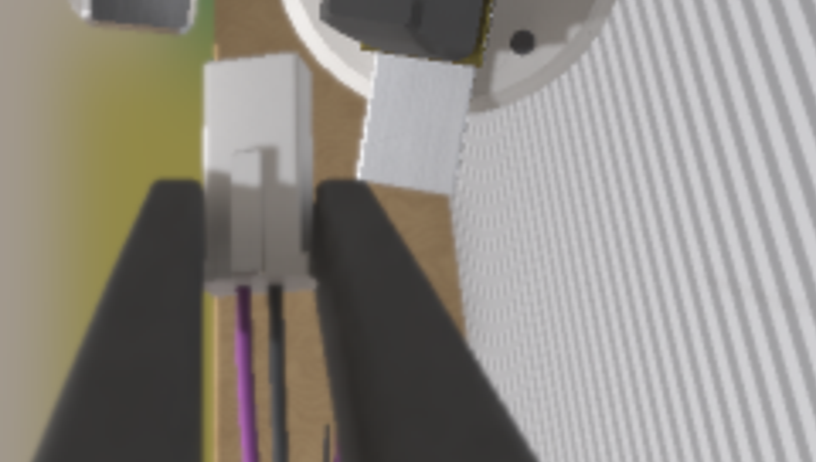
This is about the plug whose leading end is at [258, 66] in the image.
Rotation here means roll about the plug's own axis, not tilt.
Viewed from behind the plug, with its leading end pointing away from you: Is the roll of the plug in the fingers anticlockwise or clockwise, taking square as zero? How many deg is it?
anticlockwise, 18.4 deg
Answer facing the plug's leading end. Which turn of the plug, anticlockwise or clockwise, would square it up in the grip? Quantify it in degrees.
anticlockwise, 18.4 deg
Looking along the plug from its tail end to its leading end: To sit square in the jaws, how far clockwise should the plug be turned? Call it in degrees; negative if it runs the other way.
18.4
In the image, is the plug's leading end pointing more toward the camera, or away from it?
away
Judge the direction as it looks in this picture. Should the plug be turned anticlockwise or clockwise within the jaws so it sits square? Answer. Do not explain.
clockwise
